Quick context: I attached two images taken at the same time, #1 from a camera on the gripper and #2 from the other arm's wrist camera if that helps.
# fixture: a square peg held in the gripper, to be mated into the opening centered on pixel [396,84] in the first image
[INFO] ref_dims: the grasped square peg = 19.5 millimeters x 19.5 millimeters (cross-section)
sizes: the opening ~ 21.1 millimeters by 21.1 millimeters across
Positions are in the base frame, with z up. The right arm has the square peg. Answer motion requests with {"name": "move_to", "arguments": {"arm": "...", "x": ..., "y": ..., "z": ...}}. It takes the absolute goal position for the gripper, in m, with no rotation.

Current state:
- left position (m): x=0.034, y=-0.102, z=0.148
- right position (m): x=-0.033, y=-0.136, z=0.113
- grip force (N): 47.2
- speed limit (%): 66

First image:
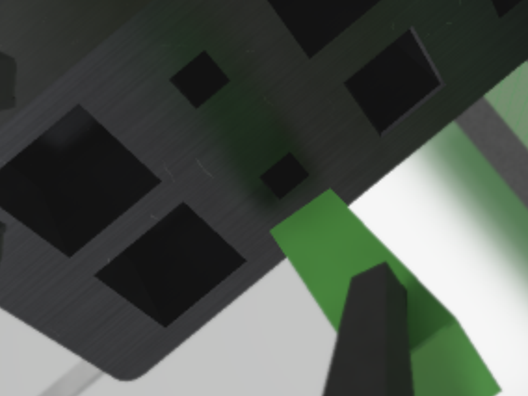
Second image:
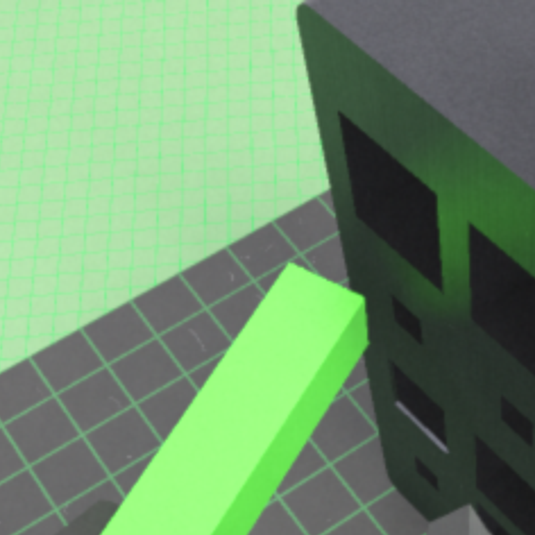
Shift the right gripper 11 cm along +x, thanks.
{"name": "move_to", "arguments": {"arm": "right", "x": 0.077, "y": -0.136, "z": 0.113}}
